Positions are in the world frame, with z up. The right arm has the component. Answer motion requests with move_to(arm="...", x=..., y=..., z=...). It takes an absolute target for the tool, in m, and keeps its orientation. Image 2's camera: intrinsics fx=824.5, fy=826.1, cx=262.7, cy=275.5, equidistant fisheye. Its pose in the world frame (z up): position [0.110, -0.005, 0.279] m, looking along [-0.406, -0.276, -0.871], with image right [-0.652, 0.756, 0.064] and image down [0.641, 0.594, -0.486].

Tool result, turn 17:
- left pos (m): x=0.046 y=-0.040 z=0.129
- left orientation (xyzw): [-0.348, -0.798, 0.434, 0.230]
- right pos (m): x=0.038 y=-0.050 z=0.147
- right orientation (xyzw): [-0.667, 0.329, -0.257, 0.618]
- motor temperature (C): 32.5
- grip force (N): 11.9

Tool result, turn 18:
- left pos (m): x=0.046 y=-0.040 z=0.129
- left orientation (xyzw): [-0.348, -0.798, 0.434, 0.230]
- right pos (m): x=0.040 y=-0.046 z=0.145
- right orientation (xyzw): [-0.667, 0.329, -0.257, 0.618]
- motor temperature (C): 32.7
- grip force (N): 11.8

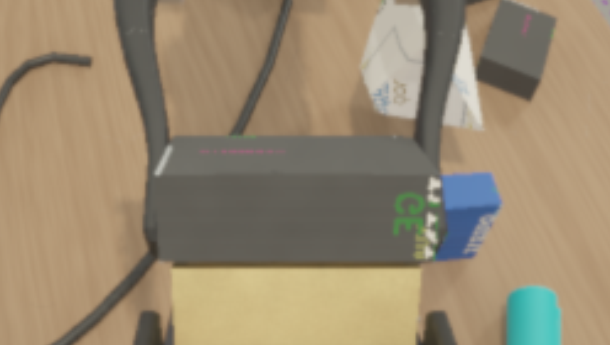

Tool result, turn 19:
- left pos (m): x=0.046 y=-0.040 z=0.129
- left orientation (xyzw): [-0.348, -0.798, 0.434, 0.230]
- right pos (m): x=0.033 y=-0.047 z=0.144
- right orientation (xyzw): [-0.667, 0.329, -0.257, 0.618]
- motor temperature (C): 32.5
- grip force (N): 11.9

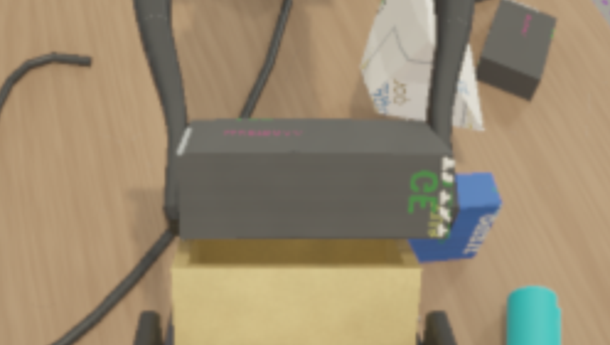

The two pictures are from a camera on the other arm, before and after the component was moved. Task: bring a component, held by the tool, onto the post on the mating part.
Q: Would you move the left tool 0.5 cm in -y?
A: move_to(arm="left", x=0.046, y=-0.045, z=0.129)
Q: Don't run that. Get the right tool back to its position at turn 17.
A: move_to(arm="right", x=0.038, y=-0.050, z=0.147)
